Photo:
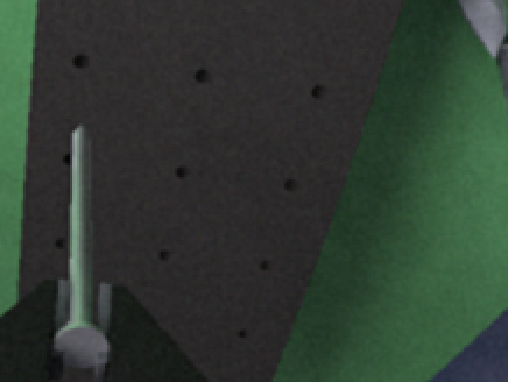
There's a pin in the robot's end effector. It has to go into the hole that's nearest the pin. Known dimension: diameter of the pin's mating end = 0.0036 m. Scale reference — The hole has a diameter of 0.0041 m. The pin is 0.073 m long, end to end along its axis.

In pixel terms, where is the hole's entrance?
[81, 61]
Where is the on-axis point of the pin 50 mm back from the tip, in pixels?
[81, 257]
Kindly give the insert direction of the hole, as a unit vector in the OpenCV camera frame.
[0.03, -0.62, 0.78]
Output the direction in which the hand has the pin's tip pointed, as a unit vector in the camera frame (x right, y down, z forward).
[-0.04, -0.51, 0.86]
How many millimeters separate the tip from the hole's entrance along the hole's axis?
27 mm
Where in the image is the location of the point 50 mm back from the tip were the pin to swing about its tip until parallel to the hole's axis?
[63, 288]
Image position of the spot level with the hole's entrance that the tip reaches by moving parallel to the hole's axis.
[89, 63]
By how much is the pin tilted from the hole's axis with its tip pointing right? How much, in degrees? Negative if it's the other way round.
-3
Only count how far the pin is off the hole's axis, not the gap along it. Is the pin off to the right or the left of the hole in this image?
The right
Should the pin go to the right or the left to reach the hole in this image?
The left
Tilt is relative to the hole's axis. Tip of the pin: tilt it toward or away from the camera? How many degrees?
Toward, 8°
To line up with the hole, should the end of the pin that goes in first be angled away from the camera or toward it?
toward
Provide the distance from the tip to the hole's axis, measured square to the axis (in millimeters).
2 mm
